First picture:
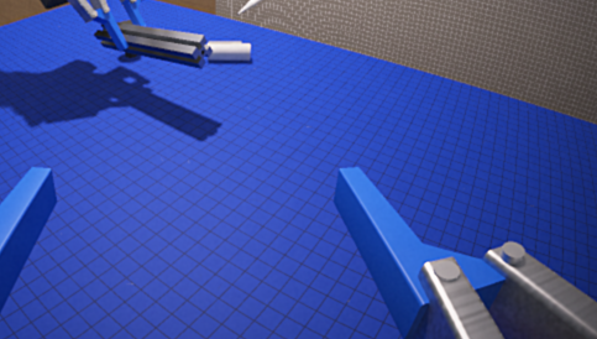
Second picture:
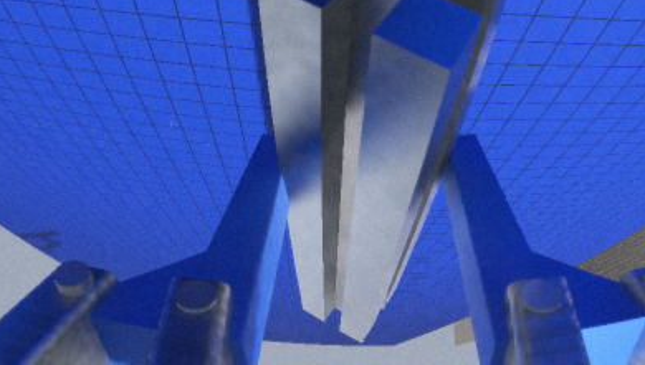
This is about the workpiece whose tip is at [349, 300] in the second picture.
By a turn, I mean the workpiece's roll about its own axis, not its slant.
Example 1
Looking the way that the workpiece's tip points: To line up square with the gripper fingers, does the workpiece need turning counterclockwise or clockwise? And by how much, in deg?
Counterclockwise, 30°

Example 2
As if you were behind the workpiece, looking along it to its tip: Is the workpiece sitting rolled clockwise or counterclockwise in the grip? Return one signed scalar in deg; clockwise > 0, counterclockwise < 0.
30

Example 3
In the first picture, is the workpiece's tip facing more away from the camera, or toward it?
Toward

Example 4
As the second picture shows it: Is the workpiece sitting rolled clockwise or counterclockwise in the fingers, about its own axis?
Clockwise

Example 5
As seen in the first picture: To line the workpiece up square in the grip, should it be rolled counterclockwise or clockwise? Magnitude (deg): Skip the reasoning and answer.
Clockwise, 30°
